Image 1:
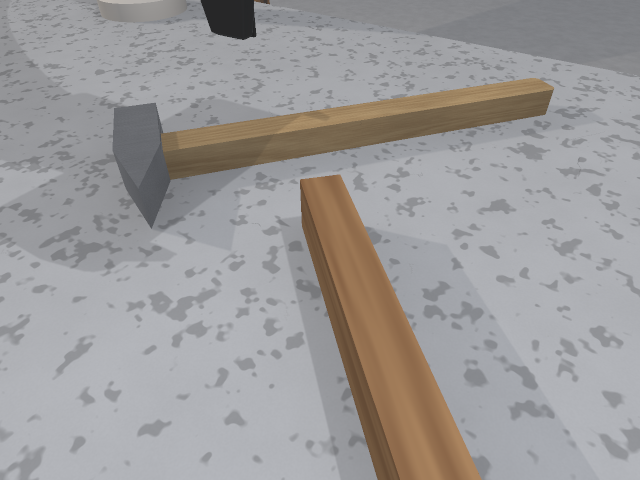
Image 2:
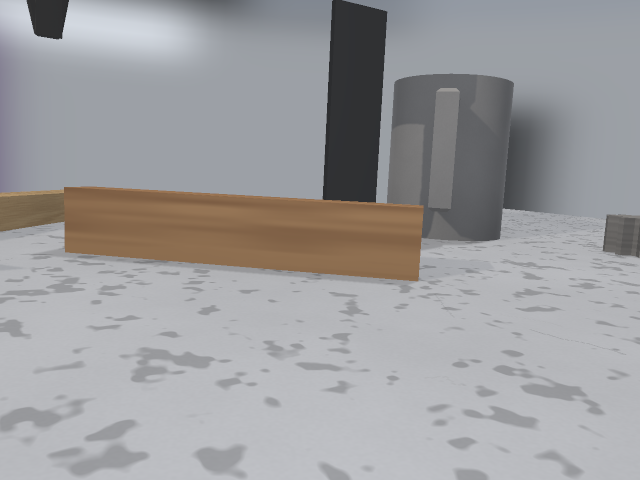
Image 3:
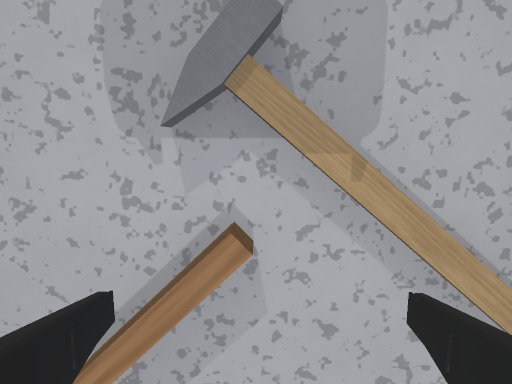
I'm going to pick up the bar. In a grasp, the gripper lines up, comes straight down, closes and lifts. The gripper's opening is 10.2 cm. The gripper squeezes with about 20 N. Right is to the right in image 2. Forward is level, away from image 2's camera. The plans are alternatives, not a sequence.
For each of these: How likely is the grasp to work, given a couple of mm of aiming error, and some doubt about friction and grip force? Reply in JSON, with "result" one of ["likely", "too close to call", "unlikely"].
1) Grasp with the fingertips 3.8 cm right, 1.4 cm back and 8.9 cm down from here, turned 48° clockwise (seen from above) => {"result": "likely"}
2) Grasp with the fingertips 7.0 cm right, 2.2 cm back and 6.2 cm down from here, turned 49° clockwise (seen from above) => {"result": "unlikely"}
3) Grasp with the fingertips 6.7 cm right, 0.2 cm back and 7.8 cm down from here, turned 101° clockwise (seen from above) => {"result": "too close to call"}
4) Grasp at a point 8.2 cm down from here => {"result": "unlikely"}
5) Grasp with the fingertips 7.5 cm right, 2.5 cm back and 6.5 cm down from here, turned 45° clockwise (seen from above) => {"result": "unlikely"}
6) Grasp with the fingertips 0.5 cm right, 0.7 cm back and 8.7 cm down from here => {"result": "unlikely"}
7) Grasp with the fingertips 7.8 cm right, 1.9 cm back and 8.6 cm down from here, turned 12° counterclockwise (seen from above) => {"result": "unlikely"}
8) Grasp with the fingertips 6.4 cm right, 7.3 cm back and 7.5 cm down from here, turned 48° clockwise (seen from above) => {"result": "unlikely"}
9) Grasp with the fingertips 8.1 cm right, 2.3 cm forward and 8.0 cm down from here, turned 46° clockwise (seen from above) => {"result": "unlikely"}
